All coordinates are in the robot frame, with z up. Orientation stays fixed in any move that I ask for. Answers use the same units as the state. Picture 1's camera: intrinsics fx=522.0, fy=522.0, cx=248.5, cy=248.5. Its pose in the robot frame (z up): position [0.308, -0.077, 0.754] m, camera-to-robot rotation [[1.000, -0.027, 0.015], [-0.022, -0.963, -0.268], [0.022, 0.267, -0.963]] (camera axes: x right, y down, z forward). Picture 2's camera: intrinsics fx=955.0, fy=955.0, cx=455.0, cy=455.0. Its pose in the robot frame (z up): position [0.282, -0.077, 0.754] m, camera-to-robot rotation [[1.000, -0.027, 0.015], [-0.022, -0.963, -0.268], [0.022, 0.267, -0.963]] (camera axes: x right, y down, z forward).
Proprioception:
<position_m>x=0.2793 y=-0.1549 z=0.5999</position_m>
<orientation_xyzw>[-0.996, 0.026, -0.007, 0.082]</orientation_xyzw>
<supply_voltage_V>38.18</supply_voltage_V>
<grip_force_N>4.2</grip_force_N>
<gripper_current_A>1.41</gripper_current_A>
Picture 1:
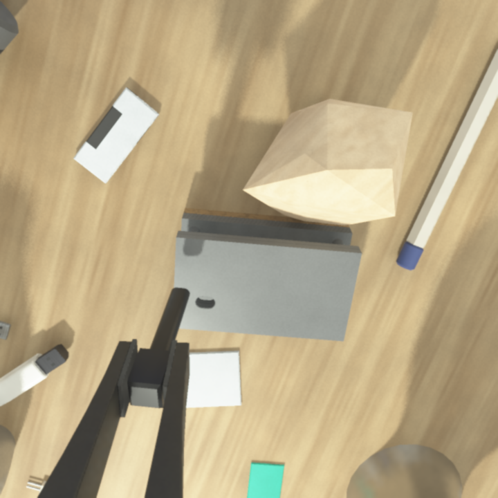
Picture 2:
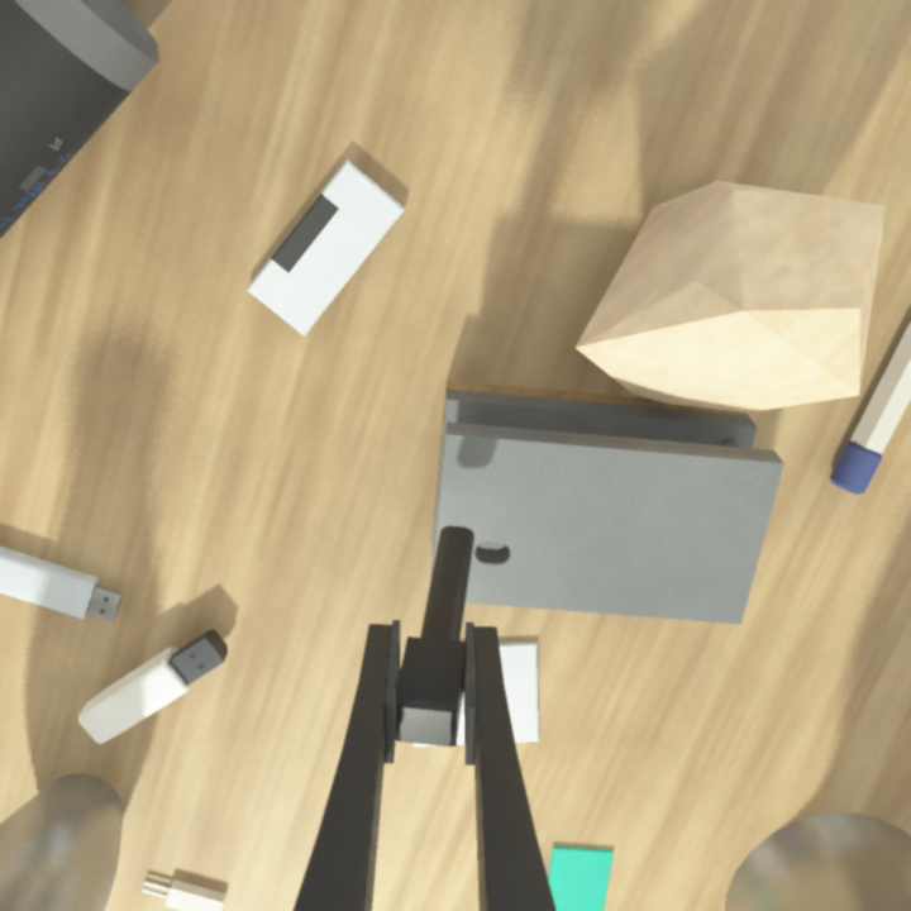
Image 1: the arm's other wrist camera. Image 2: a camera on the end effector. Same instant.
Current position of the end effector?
x=0.2793 y=-0.1549 z=0.5999
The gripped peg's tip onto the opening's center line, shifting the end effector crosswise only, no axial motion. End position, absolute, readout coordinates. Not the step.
x=0.2871 y=-0.1668 z=0.5981
